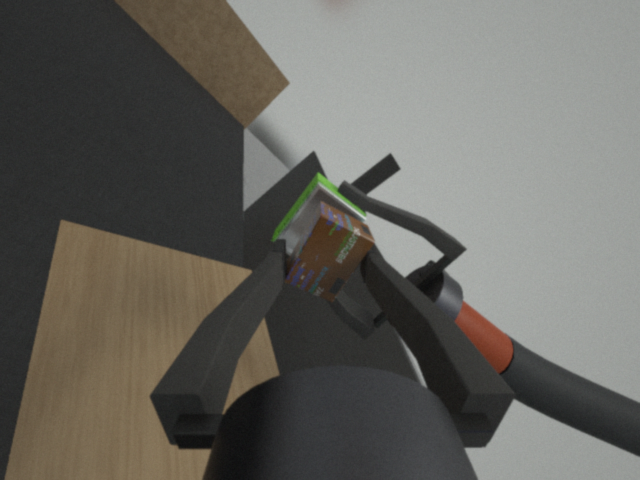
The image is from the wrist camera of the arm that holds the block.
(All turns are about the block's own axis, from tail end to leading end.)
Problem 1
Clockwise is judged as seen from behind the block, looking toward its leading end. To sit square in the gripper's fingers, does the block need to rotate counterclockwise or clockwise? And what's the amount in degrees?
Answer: counterclockwise, 27 degrees

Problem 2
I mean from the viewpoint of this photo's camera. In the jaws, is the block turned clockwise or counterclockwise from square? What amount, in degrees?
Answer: clockwise, 27 degrees

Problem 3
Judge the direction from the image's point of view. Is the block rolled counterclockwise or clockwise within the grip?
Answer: clockwise
